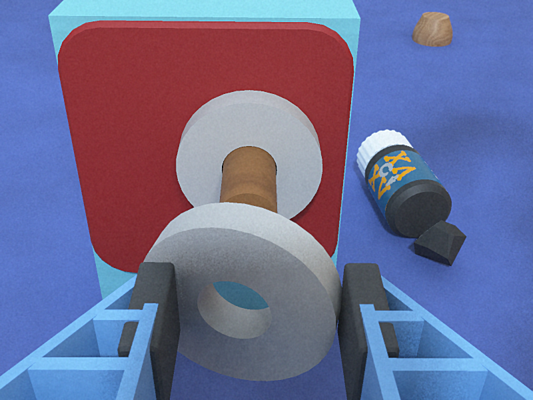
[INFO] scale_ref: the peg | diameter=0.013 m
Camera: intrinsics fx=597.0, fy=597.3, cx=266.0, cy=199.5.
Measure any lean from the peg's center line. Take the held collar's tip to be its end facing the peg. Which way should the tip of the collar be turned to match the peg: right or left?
Left
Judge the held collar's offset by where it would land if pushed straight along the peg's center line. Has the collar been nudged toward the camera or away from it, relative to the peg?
Toward it
